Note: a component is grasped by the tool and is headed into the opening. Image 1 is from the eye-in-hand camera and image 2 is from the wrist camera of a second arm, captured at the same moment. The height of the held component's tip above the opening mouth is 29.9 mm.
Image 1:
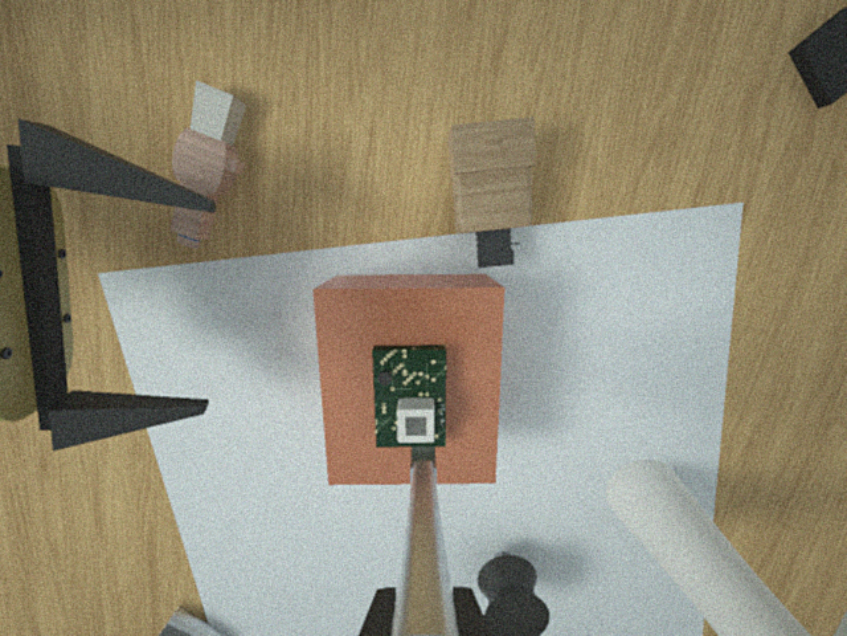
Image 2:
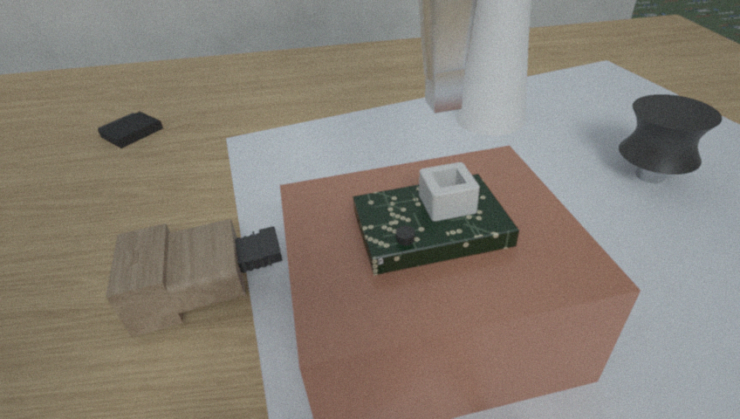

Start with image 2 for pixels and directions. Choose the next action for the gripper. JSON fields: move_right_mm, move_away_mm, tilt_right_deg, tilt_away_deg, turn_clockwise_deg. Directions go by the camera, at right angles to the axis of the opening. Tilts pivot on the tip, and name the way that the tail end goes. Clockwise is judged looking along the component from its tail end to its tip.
{"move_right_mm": 3.5, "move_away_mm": -2.6, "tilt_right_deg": 0, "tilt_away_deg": 0, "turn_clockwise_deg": 0}
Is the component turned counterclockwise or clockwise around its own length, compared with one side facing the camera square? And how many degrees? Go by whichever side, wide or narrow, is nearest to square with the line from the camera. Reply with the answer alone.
21° counterclockwise
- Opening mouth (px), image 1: (415, 426)
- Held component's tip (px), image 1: (423, 457)
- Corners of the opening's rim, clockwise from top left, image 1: (405, 416), (426, 416), (426, 435), (405, 436)
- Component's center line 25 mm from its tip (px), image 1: (423, 498)
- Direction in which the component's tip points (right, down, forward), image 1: [-0.01, -0.24, 0.97]
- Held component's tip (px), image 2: (443, 105)
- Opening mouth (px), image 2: (448, 177)
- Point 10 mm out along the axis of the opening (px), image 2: (449, 156)
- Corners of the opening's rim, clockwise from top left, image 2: (431, 172), (456, 167), (467, 183), (440, 188)
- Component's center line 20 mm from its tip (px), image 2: (445, 50)
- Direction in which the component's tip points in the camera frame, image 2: [0.06, 0.78, 0.62]
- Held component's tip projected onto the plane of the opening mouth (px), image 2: (439, 173)
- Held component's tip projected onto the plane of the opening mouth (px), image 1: (423, 422)
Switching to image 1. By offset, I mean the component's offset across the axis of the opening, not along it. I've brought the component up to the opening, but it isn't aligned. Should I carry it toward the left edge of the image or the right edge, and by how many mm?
The left edge, 3.6 mm
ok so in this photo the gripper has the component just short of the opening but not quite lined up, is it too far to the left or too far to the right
too far to the right
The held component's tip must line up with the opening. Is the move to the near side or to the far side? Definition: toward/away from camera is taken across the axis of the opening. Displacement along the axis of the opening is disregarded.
Far side
